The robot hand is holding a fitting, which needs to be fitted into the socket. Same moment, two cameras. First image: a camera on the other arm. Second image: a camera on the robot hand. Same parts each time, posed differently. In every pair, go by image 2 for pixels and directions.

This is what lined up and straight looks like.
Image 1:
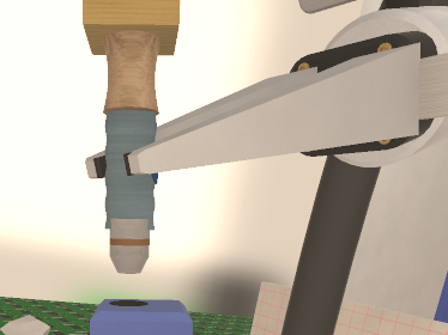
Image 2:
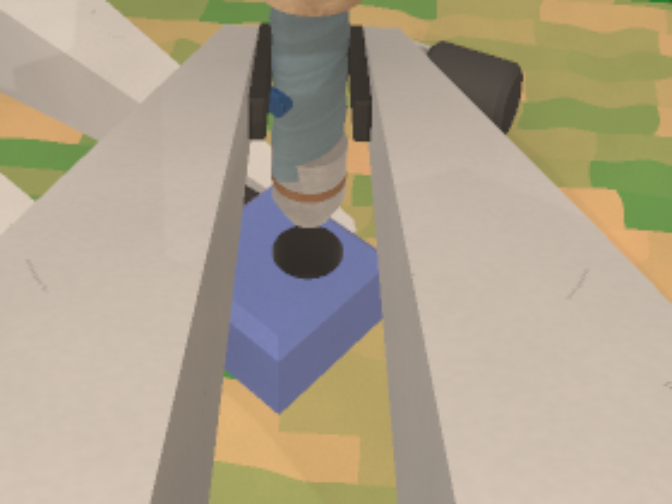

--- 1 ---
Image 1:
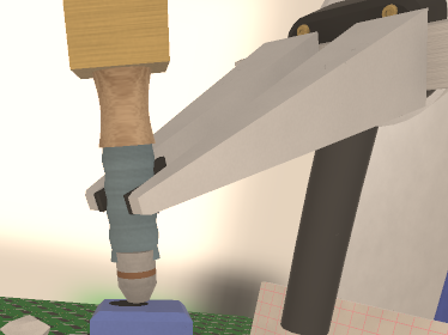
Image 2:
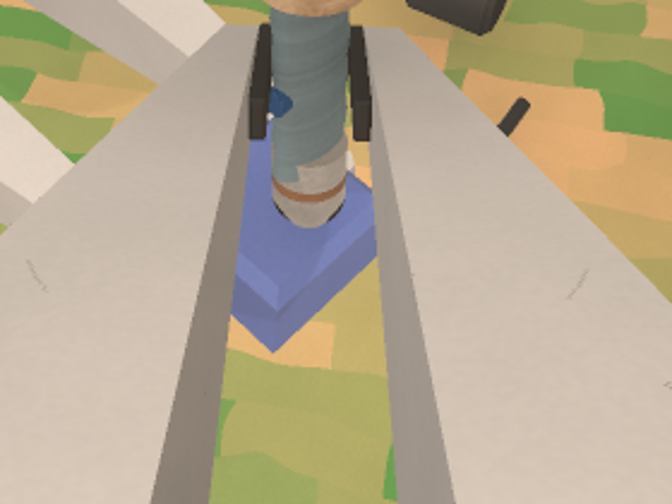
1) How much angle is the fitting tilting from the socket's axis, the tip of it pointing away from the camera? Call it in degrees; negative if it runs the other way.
-10

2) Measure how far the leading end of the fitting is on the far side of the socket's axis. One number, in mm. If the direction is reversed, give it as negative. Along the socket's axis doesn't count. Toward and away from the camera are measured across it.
-4
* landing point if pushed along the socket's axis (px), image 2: (307, 215)
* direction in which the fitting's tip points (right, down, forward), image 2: [-0.01, 0.81, 0.59]
